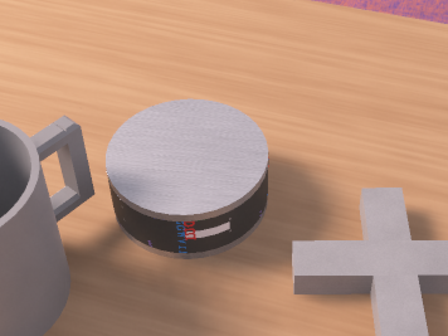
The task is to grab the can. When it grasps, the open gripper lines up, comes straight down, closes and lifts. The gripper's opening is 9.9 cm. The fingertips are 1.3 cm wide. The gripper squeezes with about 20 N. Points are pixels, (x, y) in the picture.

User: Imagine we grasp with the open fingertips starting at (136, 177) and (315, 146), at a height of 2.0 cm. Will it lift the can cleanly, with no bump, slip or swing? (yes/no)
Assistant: no
